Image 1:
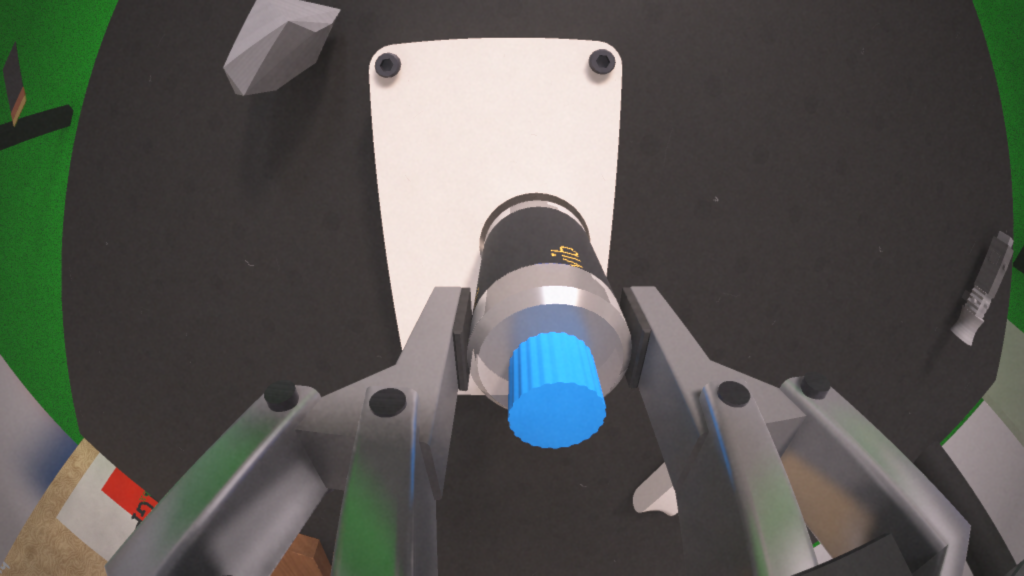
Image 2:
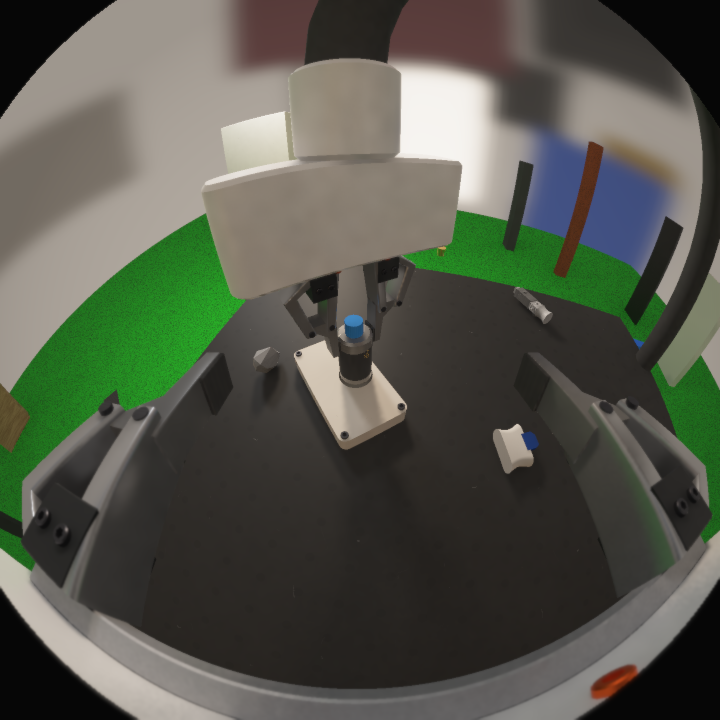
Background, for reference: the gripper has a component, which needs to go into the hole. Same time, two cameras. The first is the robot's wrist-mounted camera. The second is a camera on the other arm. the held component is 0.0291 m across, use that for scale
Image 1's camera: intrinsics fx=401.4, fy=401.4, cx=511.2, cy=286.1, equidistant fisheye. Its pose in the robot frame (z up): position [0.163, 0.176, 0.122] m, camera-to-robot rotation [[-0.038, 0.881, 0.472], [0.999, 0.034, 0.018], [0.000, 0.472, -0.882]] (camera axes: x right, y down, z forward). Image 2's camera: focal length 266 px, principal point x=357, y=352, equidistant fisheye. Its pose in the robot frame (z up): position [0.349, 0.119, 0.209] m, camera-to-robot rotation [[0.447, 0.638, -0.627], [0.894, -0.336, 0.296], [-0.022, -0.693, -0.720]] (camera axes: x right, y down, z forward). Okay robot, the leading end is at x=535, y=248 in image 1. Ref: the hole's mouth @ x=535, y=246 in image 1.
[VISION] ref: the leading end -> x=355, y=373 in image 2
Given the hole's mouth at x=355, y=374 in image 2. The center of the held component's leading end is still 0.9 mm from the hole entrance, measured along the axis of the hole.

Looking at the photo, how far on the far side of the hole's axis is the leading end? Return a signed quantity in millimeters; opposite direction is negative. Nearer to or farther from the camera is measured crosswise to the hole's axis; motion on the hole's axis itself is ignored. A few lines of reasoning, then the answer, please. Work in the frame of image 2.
Image 2: leading end at x=355, y=373, hole at x=355, y=374
Image 1: leading end at x=535, y=248, hole at x=535, y=246
Let g be the gap along the axis, d the offset away from image 2's camera, and s the offset to the right in image 2
s ≈ 0.1 mm
In image 2 it looks 0.6 mm out along the axis: 0.63 g + 0.77 d = 0.6
In image 1 it looks 0.4 mm out along the axis: 0.39 g - 0.75 d + 0.54 s = 0.4
Solving: g = 0.9 mm, d = 0.0 mm
So: 0.0

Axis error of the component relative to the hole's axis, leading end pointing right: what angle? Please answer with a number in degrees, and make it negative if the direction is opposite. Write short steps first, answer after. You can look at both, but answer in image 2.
Leading end at x=355, y=373
50 mm back along its center line: x=354, y=333
If it were straight, that would be at x=354, y=333
The difference has a component of 0.1 px left
At about 1.25 px/mm, that's 0.1 / 1.25 = 0.1 mm
Its tail end leans asin(0.1 / 50) = 0° that way
So: 0

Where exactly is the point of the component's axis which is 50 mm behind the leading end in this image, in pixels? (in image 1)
x=550, y=360

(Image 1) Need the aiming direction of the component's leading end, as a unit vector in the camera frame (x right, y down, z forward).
[0.00, -0.47, 0.88]

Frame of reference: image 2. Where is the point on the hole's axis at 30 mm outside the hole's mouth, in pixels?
x=354, y=352

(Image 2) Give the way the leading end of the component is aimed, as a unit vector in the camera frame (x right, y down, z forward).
[0.02, 0.69, 0.72]

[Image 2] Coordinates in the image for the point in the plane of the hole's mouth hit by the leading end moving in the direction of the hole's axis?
x=355, y=374

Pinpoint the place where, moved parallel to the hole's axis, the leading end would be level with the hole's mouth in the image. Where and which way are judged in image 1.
x=535, y=246
